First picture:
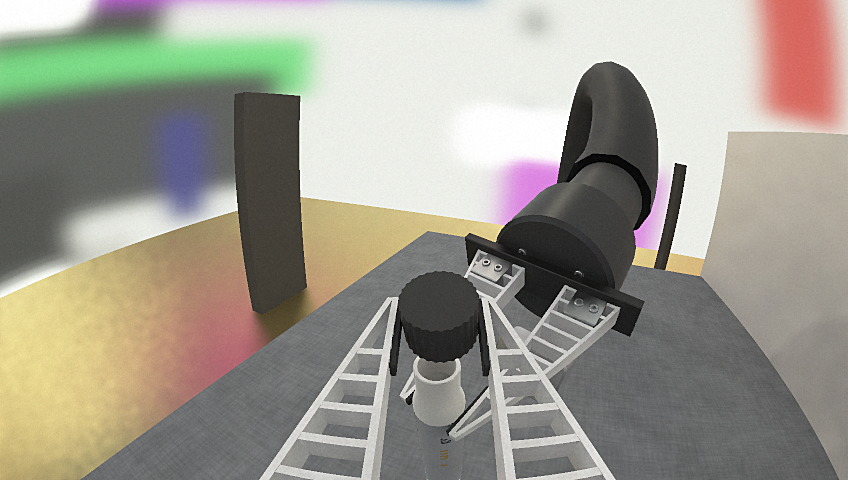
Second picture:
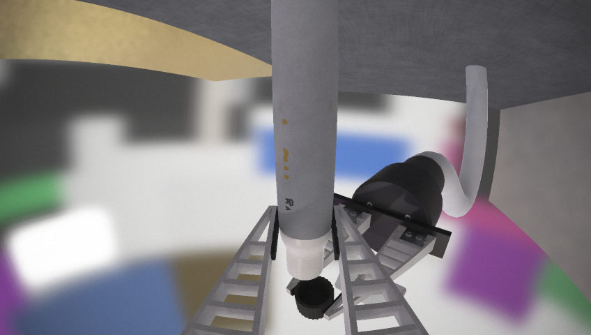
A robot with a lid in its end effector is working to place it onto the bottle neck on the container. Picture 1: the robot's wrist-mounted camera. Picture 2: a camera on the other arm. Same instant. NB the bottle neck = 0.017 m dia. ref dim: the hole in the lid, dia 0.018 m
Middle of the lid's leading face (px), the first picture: [441, 332]
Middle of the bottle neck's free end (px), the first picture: [436, 365]
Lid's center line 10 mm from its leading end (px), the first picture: [439, 311]
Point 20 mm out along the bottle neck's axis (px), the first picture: [434, 326]
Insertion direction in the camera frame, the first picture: [0.05, 0.87, 0.49]
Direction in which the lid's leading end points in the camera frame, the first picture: [0.08, 0.79, 0.61]
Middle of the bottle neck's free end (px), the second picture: [305, 267]
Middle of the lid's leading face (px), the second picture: [314, 291]
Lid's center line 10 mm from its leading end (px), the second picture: [314, 299]
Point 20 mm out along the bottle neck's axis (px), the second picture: [304, 292]
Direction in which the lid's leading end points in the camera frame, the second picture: [-0.08, -0.87, -0.49]
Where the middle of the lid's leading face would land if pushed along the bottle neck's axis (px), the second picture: [315, 264]
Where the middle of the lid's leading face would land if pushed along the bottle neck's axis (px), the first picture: [443, 376]
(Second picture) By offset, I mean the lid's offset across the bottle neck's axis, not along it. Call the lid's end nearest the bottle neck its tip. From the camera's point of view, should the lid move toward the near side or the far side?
Toward the near side.
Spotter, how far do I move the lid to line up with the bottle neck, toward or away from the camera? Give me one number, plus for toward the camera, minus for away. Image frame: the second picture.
+2.2 mm
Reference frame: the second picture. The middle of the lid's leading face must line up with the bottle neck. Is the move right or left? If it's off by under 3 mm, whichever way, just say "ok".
Left
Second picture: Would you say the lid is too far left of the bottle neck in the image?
No
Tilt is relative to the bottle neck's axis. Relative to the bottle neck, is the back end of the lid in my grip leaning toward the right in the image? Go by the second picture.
Yes
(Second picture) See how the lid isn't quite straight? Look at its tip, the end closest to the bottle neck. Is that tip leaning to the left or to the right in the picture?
Left
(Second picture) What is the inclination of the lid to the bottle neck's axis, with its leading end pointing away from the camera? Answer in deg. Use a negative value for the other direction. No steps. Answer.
-7
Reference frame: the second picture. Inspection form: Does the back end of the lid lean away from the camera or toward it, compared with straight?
The back end leans 7° away from the camera.
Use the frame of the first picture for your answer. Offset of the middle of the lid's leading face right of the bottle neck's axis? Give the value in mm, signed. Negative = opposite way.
2.1
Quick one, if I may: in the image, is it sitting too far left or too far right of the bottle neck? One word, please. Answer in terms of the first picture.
right
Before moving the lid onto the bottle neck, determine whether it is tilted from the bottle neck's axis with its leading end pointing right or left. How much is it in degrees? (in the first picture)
2° right
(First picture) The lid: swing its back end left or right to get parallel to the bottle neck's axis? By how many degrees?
2° right
